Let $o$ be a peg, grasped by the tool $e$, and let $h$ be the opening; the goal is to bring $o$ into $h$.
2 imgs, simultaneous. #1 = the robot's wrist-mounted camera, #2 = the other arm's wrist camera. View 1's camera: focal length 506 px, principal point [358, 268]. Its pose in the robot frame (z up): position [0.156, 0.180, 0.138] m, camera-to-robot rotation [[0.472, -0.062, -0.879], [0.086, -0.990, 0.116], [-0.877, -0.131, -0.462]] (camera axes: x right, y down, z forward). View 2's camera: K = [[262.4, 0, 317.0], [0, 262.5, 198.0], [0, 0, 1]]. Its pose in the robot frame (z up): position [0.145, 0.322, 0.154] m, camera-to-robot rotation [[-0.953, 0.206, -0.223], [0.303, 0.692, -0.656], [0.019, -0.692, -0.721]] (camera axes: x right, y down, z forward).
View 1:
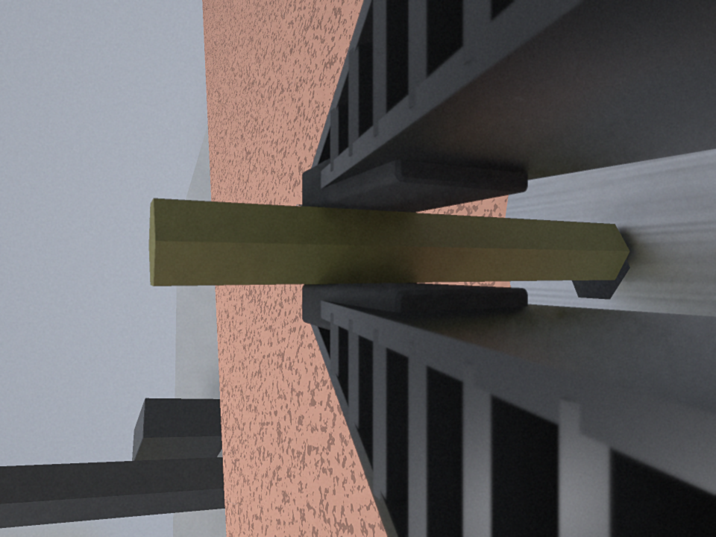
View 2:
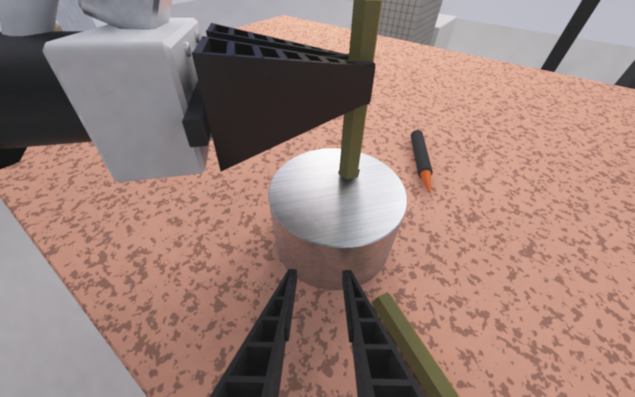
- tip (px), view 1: [601, 252]
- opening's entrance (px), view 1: [596, 267]
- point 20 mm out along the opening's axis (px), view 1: [532, 254]
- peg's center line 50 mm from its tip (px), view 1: [408, 248]
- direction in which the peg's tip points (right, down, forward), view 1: [0.90, 0.00, 0.43]
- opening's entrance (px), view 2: [348, 171]
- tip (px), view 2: [348, 173]
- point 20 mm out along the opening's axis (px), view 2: [352, 146]
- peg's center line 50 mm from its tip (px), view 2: [357, 97]
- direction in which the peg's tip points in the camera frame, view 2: [-0.02, 0.78, 0.62]
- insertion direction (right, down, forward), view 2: [-0.02, 0.69, 0.72]
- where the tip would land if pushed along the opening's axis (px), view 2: [348, 174]
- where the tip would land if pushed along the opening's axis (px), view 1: [604, 253]

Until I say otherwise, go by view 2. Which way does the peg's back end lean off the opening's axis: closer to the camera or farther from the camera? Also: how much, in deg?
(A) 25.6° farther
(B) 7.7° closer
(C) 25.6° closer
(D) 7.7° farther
D

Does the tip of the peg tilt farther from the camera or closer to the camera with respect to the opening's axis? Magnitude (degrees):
closer, 7.7°

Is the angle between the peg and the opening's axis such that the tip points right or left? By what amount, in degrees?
right, 1.1°

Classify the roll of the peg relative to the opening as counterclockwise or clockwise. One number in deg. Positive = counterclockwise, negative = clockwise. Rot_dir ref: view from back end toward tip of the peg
0.0

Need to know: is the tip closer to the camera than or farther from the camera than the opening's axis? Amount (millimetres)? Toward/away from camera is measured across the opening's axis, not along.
closer, 3.7 mm

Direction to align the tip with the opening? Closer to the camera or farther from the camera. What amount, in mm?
farther, 3.7 mm

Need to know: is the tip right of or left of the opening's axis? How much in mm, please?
left, 0.2 mm

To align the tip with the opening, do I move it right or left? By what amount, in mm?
right, 0.2 mm

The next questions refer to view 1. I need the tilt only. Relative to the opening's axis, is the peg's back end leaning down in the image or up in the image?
down

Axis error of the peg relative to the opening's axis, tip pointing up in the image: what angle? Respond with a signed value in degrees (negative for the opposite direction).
7.8
